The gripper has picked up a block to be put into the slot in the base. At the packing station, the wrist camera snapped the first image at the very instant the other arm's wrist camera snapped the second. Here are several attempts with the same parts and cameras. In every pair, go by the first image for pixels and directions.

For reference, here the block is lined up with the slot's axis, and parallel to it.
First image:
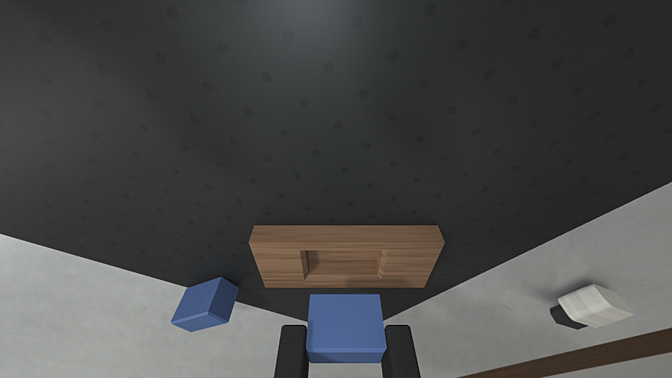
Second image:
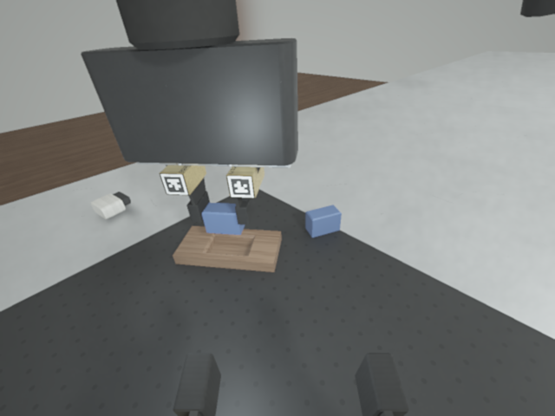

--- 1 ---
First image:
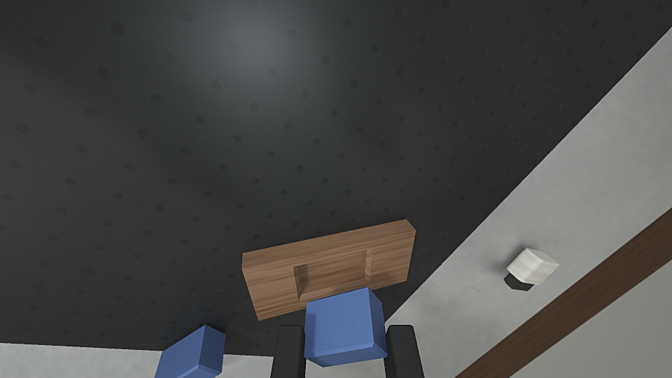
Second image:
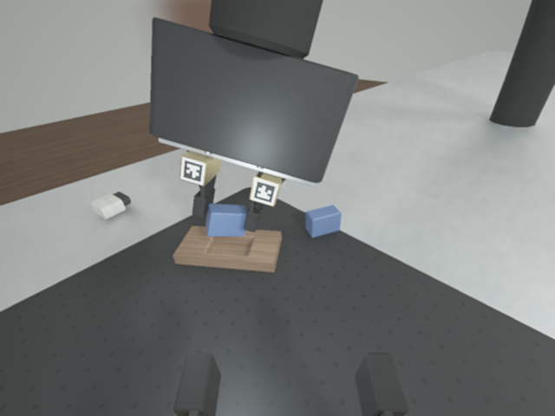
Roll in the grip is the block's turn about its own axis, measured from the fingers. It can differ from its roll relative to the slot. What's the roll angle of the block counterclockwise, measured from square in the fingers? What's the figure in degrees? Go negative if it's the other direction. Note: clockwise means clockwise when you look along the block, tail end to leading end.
28

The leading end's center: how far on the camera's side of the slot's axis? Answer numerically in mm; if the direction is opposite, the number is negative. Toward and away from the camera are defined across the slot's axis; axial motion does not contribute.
7
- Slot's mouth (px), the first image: [334, 275]
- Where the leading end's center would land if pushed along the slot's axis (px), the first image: [332, 266]
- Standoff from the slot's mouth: 18 mm

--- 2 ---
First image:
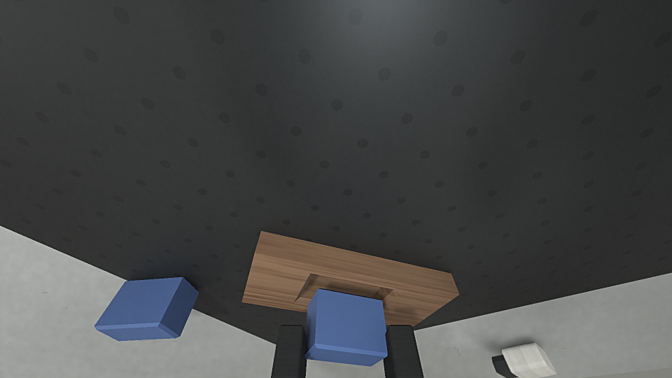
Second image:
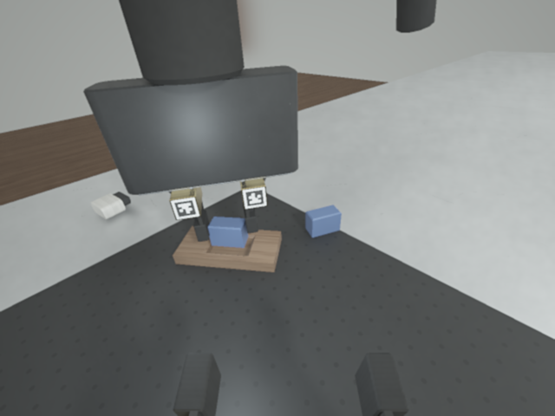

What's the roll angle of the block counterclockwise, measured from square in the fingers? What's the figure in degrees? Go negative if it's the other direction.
-20

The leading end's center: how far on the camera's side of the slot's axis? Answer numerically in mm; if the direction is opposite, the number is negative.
-2
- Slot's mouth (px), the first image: [346, 297]
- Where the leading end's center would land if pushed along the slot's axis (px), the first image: [344, 299]
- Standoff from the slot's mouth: 0 mm

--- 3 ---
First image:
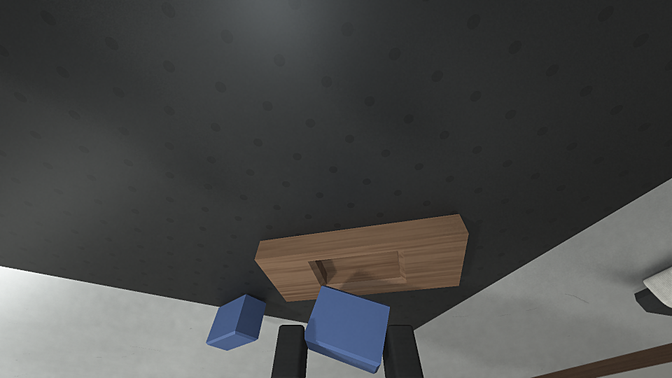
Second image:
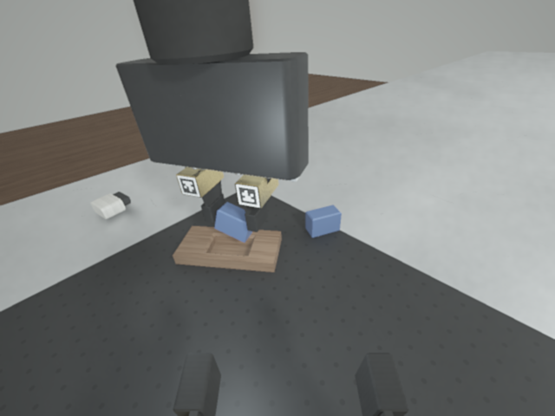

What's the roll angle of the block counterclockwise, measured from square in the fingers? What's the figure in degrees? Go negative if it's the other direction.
1

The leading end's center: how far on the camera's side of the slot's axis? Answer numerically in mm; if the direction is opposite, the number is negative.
-5
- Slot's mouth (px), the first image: [359, 272]
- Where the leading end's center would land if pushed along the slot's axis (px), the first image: [353, 279]
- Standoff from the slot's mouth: 9 mm

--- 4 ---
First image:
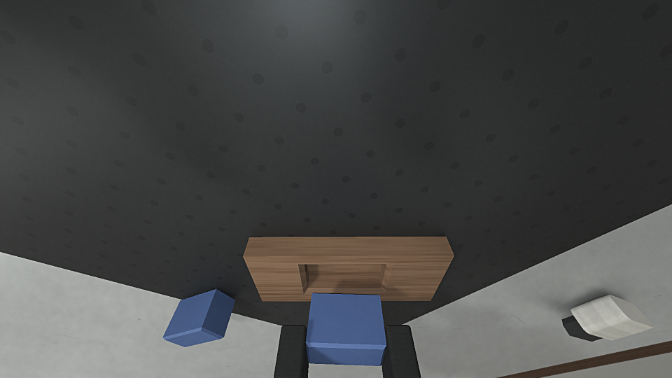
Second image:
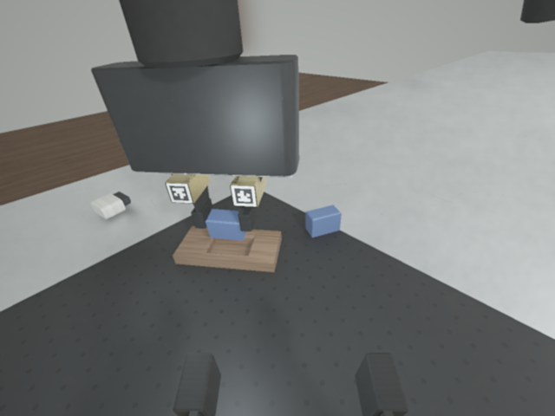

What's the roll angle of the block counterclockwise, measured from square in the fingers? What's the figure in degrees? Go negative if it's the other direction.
0

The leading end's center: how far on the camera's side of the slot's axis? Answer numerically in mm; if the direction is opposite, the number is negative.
-4
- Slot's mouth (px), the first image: [345, 280]
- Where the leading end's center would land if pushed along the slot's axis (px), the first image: [344, 284]
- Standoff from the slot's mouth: 8 mm

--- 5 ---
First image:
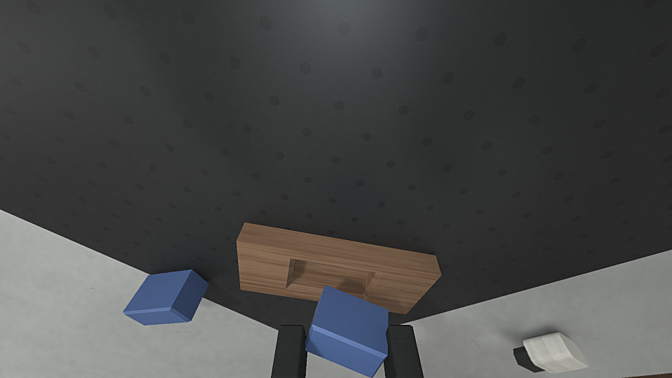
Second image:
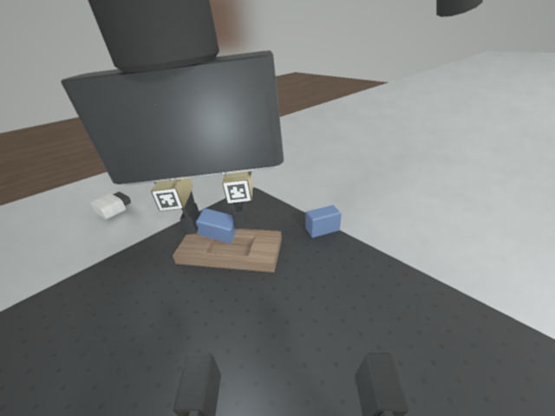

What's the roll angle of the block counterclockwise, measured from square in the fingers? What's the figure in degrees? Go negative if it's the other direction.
-17

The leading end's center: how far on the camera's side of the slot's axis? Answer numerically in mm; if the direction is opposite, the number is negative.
-5
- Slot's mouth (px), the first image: [331, 281]
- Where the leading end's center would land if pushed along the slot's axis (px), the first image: [351, 289]
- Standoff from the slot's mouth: 8 mm
